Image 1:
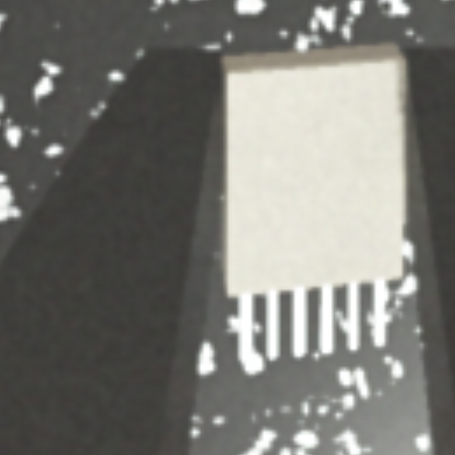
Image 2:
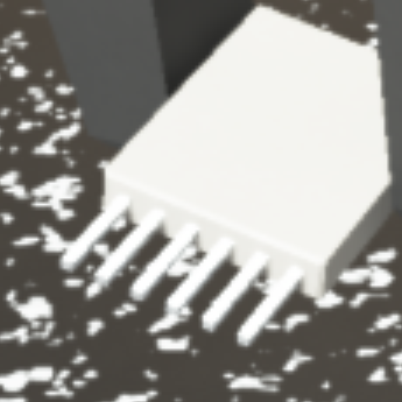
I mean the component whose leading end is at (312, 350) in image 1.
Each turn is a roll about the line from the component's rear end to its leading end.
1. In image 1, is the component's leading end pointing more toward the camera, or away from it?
Away
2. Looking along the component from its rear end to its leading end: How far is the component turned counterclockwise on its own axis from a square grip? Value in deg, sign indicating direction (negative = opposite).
11
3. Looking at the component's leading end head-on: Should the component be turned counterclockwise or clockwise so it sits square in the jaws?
Counterclockwise
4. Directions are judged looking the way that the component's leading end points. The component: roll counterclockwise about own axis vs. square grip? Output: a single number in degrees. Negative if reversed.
11
